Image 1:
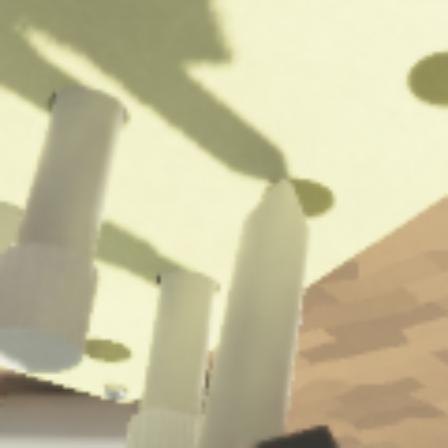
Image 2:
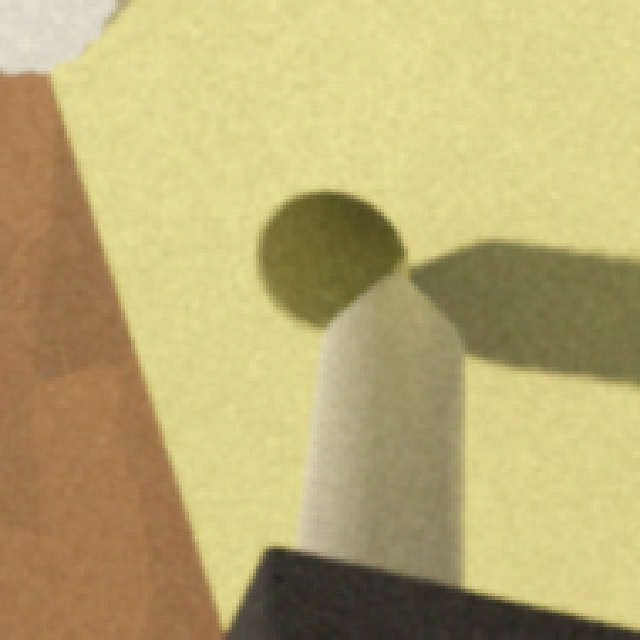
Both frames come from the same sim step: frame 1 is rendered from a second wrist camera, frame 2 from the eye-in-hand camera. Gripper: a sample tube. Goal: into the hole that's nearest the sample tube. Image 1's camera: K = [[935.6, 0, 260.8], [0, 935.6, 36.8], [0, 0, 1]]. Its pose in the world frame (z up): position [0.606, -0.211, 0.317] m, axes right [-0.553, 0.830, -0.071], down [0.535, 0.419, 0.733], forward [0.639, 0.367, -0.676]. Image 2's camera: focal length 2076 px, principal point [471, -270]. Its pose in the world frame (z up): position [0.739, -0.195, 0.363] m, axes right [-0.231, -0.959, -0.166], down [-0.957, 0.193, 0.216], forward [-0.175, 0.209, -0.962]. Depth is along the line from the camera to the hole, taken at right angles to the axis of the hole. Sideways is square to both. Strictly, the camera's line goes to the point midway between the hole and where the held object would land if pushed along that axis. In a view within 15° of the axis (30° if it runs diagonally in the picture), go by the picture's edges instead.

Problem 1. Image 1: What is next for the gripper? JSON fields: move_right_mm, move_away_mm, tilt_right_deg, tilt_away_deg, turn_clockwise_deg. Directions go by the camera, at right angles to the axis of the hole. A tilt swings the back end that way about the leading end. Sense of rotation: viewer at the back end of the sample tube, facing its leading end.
{"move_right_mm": 1.8, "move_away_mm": 3.6, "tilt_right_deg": 4, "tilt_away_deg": 9, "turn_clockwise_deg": 0}
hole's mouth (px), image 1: [297, 200]
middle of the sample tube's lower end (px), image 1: [284, 185]
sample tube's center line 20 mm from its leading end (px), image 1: [260, 323]
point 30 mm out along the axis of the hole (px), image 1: [284, 446]
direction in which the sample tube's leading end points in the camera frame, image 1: [0.14, -0.61, 0.78]
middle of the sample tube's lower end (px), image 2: [395, 289]
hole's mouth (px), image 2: [333, 264]
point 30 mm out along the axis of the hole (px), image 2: [180, 570]
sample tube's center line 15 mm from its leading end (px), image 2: [387, 443]
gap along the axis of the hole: 0.000 m
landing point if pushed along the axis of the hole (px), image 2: [397, 287]
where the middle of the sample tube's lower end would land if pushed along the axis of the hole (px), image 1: [284, 183]
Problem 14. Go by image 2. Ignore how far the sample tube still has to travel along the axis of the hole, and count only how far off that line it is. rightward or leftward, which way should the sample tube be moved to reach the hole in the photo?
leftward
